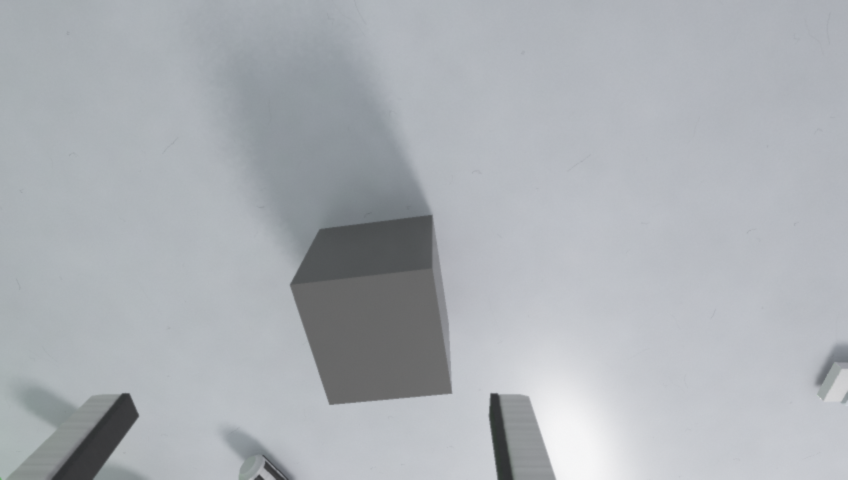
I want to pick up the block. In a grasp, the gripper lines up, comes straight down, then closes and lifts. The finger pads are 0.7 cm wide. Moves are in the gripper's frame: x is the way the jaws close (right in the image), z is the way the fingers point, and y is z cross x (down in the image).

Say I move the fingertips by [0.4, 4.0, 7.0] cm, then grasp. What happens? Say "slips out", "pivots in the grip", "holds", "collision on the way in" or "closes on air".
holds

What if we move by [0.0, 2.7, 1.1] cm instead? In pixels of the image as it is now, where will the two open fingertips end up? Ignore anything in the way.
[191, 446] and [479, 447]

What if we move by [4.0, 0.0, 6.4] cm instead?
[361, 257] and [585, 255]
